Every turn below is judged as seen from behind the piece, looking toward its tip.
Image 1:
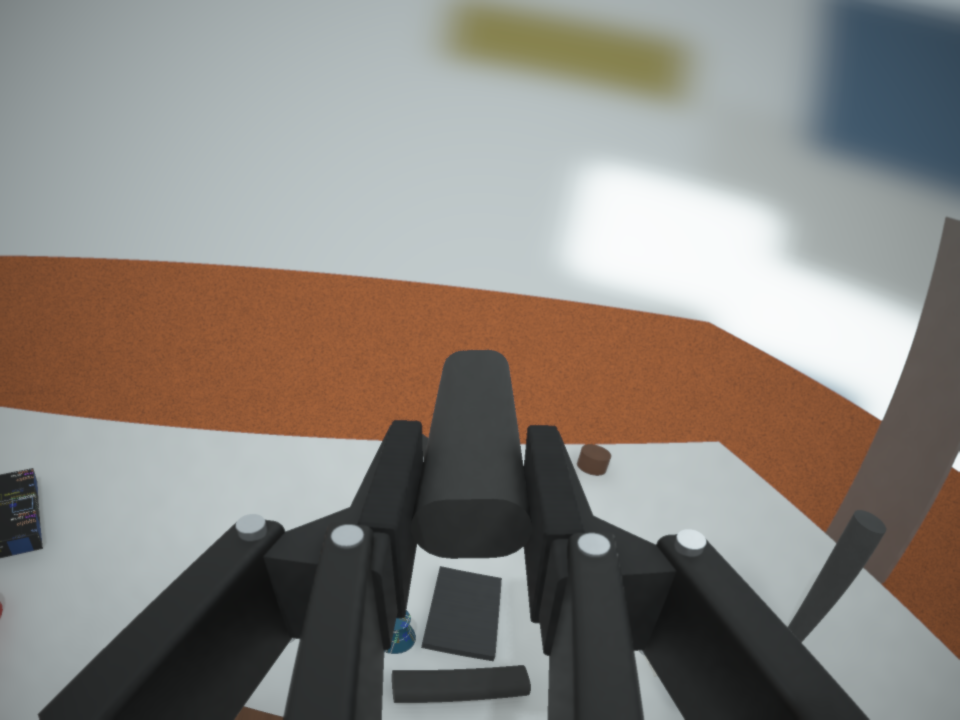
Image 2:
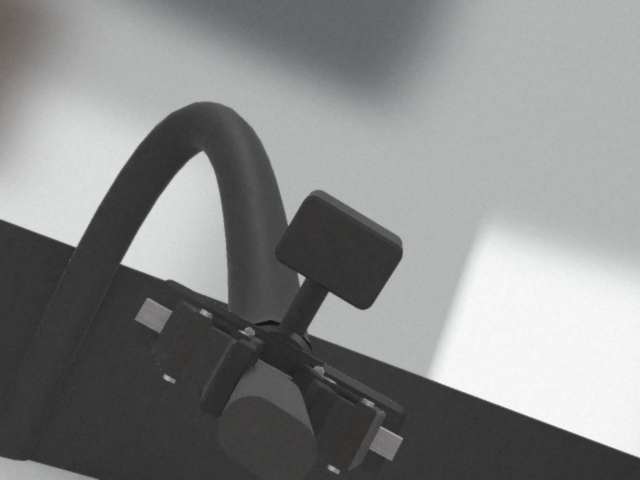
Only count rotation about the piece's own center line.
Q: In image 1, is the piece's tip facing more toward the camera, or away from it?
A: away
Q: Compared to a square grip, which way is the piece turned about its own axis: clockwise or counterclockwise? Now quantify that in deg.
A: 4° counterclockwise
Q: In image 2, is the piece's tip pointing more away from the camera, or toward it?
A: toward
